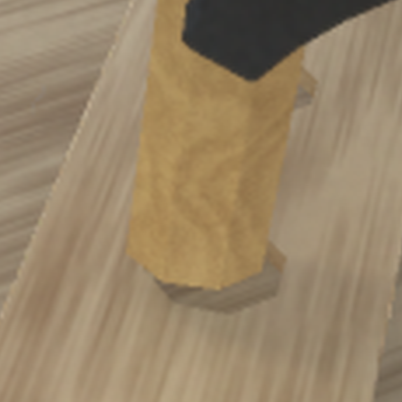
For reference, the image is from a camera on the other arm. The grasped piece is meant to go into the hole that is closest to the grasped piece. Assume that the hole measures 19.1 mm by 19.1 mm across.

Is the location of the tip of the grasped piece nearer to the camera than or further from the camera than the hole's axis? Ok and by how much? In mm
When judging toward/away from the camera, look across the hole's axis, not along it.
3.5 mm nearer
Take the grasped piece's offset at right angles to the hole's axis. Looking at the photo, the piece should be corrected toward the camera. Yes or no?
No
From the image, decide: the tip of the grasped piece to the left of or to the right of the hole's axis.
left
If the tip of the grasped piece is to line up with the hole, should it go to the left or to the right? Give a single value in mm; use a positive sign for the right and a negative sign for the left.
3.0
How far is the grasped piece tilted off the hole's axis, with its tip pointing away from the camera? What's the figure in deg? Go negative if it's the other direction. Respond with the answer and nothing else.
-7
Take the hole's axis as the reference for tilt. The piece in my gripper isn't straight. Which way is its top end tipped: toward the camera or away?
Away from the camera.
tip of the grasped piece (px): (195, 245)
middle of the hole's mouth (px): (214, 262)
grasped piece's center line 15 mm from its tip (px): (210, 151)
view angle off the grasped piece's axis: 55°
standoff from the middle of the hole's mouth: 5.9 mm
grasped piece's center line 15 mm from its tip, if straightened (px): (207, 159)
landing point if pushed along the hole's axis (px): (191, 277)
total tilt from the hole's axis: 7°
